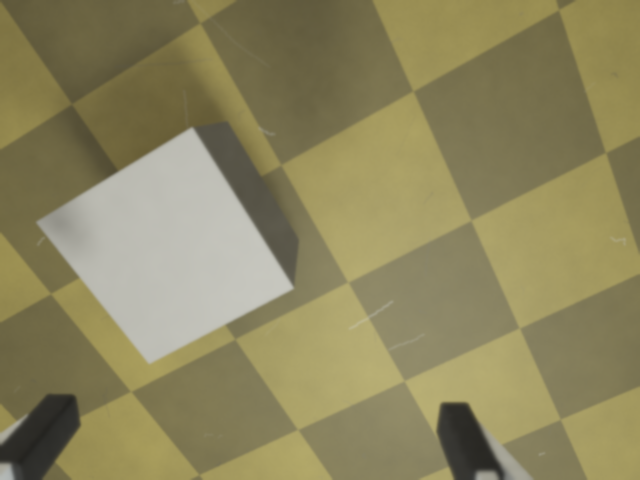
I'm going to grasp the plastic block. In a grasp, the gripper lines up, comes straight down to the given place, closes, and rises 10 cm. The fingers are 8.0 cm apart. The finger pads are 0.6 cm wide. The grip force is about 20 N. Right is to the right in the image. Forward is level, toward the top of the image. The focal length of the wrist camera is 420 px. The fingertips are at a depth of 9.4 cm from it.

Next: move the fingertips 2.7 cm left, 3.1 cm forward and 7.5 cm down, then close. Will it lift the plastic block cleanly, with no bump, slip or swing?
No
